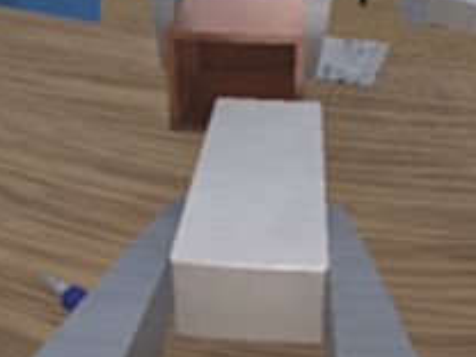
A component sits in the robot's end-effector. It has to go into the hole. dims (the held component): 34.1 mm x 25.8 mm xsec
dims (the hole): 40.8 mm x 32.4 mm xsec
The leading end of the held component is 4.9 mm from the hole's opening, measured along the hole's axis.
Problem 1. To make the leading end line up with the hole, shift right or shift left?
Left
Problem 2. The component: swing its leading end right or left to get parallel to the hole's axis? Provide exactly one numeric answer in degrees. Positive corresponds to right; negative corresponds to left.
0
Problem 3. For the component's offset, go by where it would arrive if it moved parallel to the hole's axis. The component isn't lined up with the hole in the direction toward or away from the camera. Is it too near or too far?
Too far
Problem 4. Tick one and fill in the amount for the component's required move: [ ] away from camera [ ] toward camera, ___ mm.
Toward camera, 13.3 mm
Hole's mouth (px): (234, 85)
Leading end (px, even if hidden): (268, 133)
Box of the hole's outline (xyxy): [174, 38, 296, 129]
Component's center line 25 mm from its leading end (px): (263, 172)
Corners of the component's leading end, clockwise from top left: (219, 98), (318, 103), (315, 164), (220, 160)
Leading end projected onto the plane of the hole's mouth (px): (269, 126)
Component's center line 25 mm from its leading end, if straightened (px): (263, 172)
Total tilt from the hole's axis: 0°
